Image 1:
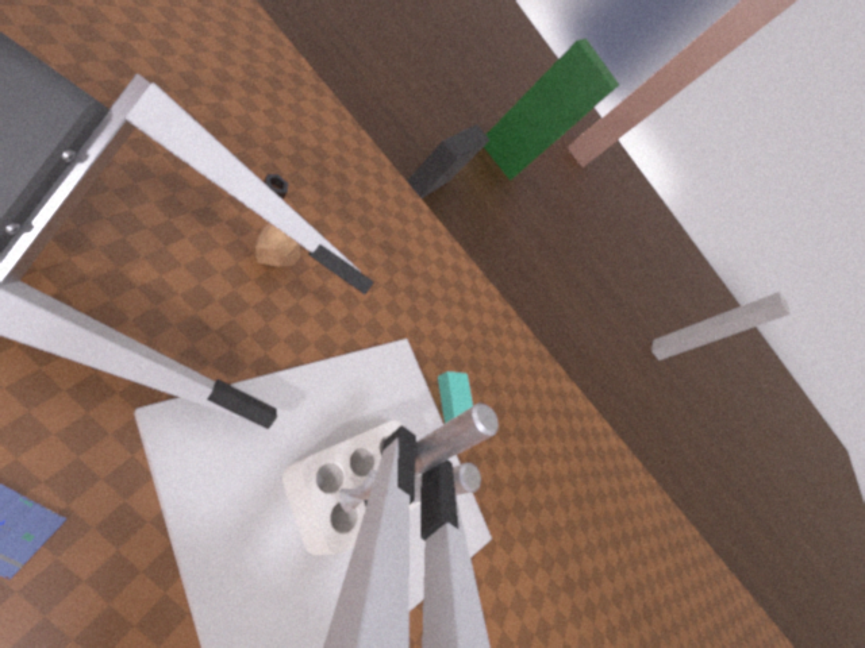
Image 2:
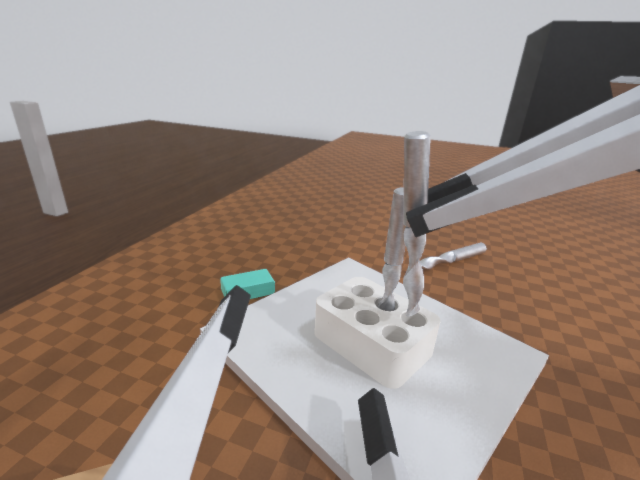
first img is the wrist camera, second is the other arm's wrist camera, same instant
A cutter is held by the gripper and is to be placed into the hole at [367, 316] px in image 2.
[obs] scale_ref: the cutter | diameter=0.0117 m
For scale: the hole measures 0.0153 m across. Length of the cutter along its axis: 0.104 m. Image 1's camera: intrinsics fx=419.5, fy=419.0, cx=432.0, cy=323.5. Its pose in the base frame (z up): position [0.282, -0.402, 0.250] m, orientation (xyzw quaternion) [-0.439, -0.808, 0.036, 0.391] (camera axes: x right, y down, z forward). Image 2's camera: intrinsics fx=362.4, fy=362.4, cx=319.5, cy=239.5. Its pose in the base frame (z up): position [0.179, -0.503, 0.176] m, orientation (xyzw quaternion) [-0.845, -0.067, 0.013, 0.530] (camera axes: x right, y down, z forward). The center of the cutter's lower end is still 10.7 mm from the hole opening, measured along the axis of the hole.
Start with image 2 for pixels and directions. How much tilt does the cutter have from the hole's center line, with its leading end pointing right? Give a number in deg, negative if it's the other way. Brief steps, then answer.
Leading end at [412, 311]
50 mm back along its center line: [414, 237]
If it were straight, that would be at [427, 235]
The difference has a component of 12.9 px left
At about 1.95 px/mm, that's 12.9 / 1.95 = 6.6 mm
Its back end leans asin(6.6 / 50) = 8° that way, so its leading end points right
Answer: 8
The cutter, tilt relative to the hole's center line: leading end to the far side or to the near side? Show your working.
Leading end at [412, 311]
50 mm back along its center line: [414, 237]
If it were straight, that would be at [427, 235]
The difference has a component of 2.9 px to the near side
At about 0.76 px/mm, that's 2.9 / 0.76 = 3.8 mm
Its back end leans asin(3.8 / 50) = 4° that way, so its leading end points to the far side
Answer: Far side
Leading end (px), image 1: [344, 500]
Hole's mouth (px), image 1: [362, 462]
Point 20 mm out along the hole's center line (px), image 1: [381, 455]
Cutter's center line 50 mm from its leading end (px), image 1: [400, 468]
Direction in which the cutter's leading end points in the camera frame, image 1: [-0.60, 0.53, 0.61]
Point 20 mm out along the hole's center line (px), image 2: [371, 289]
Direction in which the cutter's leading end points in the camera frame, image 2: [0.10, 0.88, 0.47]
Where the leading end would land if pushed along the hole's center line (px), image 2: [409, 325]
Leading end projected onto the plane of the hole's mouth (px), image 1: [335, 503]
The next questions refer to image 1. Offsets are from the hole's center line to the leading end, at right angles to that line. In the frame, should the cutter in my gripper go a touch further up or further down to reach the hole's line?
up
